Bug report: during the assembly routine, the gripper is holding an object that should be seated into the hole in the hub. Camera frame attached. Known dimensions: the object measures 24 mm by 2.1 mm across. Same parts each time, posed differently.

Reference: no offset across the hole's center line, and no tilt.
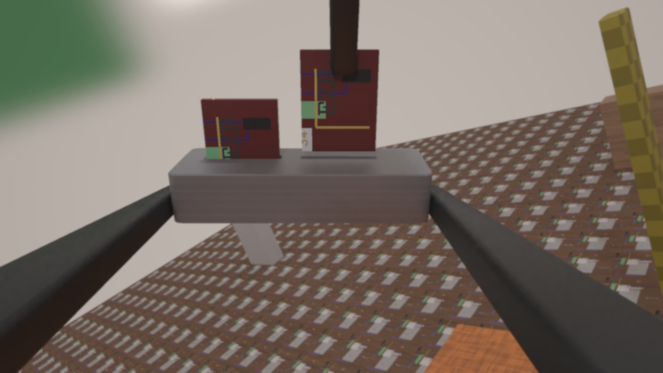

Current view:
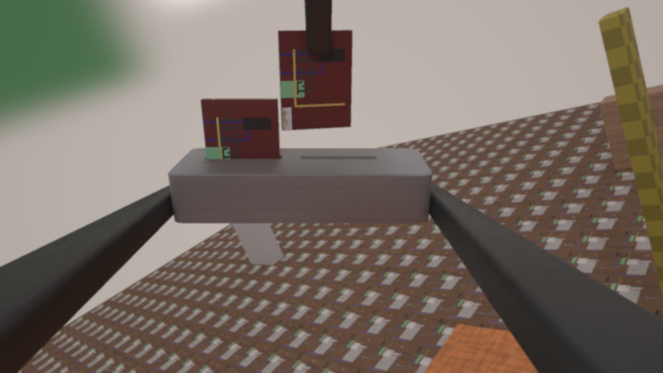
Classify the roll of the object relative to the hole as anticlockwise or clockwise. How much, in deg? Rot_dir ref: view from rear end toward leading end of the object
12.9° anticlockwise
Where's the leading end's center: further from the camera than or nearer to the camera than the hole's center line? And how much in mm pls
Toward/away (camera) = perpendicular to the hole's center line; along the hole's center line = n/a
10.0 mm further
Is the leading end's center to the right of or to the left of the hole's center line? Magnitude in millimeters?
7.4 mm left
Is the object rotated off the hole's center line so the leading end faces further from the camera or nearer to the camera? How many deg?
0.0°
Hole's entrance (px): [338, 157]
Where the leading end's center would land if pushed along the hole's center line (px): [316, 148]

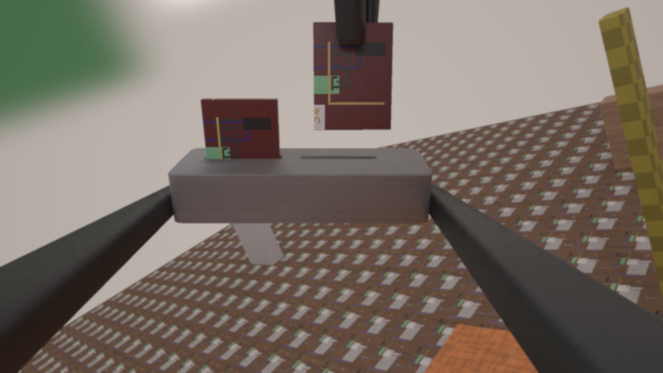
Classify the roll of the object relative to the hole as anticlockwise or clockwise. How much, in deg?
2.8° anticlockwise
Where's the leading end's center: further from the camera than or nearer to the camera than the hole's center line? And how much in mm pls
4.0 mm nearer
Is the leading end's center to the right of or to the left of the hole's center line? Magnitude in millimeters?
4.3 mm right
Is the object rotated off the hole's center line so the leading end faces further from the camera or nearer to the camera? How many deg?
10.4° nearer
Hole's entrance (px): [338, 157]
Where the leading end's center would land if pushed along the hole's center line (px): [351, 161]

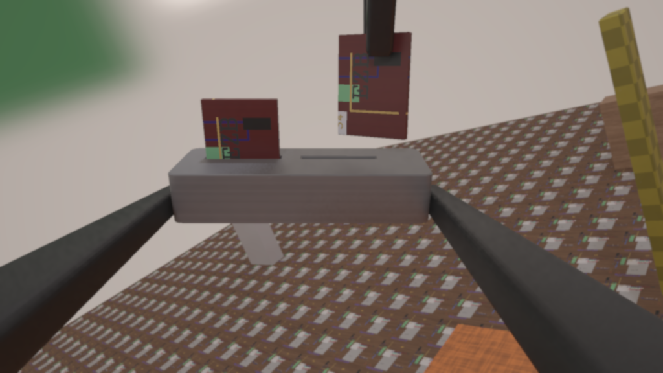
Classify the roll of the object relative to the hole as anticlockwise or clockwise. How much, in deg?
30.7° clockwise
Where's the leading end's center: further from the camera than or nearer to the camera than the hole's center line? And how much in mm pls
1.1 mm further
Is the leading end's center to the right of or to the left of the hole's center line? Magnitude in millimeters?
10.5 mm right
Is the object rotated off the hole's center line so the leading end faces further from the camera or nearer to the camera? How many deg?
7.1° nearer
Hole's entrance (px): [338, 157]
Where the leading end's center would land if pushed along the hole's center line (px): [370, 157]

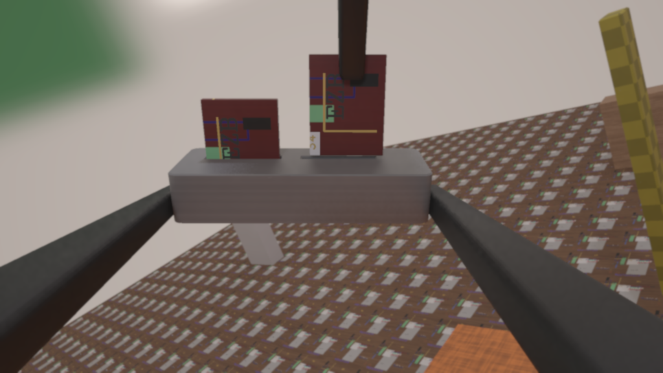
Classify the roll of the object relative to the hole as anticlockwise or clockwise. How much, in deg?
0.0°
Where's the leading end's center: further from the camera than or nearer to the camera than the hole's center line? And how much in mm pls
0.7 mm further
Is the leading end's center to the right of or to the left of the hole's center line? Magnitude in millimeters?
2.5 mm right
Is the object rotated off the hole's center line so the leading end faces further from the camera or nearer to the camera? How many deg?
3.6° nearer
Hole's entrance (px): [338, 157]
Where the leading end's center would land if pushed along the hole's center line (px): [346, 156]

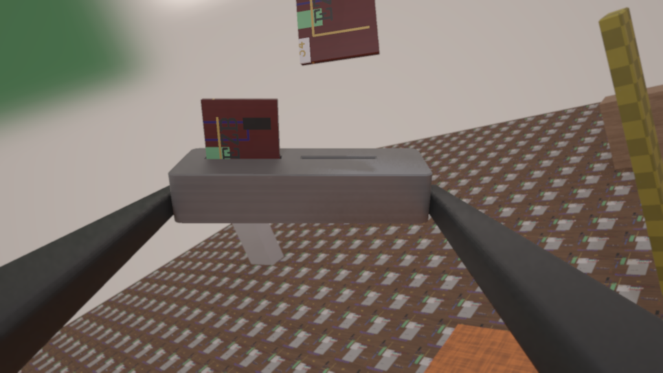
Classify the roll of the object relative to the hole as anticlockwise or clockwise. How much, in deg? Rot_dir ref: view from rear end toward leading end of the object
9.9° clockwise
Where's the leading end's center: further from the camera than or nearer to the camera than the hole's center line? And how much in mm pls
2.7 mm nearer
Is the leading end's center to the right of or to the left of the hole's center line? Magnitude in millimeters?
0.1 mm right
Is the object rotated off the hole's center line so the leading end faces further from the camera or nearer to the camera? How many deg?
28.6° nearer
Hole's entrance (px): [338, 157]
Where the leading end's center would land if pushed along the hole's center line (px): [338, 159]
